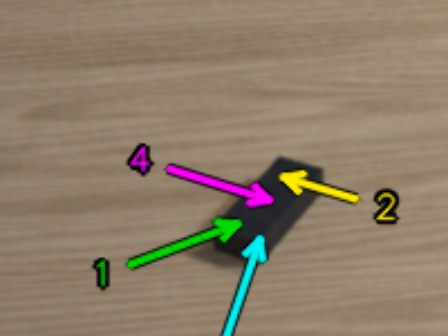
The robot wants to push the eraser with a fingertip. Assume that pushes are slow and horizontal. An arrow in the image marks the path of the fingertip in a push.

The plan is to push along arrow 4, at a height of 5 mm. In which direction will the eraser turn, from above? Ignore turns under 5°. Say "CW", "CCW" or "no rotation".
CW
